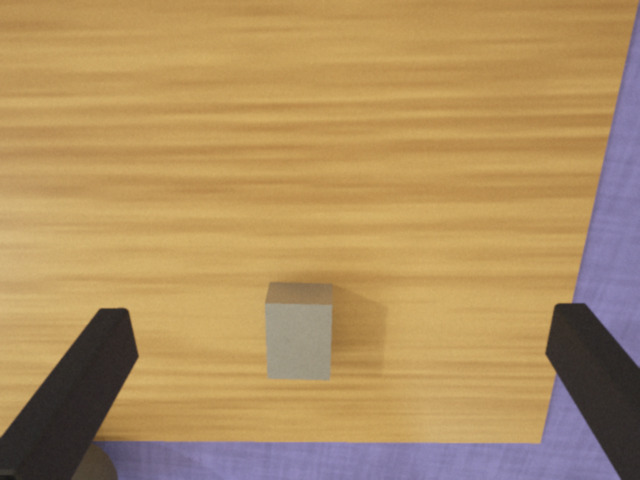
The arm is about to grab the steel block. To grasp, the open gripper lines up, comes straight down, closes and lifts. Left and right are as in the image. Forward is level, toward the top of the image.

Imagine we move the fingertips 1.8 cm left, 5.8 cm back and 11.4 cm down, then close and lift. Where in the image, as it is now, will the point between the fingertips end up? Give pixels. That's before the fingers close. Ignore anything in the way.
(295, 290)

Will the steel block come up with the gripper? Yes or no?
Yes

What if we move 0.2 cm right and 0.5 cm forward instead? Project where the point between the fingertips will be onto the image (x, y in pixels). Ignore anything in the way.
(347, 310)

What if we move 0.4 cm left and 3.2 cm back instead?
(318, 444)

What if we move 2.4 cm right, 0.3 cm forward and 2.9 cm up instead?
(502, 431)

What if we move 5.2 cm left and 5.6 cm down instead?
(167, 221)

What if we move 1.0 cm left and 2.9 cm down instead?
(300, 264)

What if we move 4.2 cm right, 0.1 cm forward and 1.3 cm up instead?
(574, 370)

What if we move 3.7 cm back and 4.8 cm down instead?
(335, 340)

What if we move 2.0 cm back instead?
(337, 406)
